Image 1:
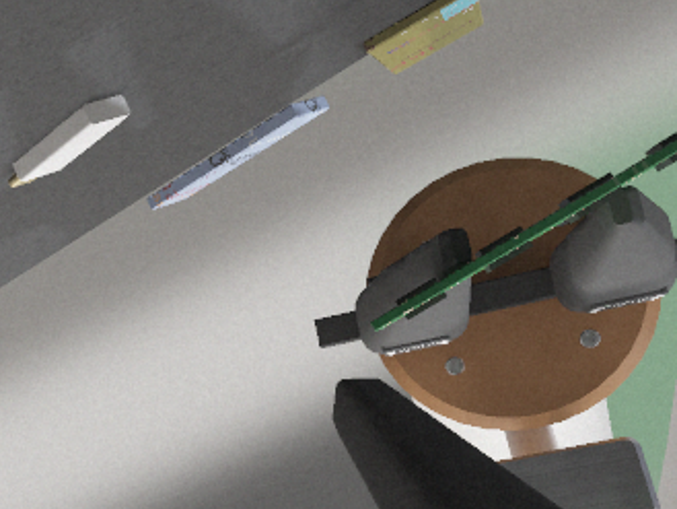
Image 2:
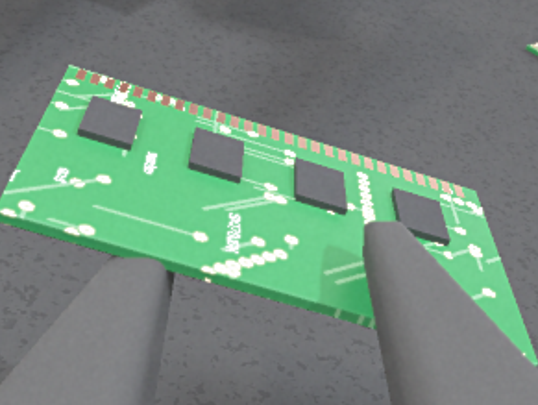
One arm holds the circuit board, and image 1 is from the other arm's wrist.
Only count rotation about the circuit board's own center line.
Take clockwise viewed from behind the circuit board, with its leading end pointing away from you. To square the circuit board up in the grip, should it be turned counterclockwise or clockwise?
counterclockwise
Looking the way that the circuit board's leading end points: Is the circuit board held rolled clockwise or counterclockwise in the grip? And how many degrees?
19.2° clockwise
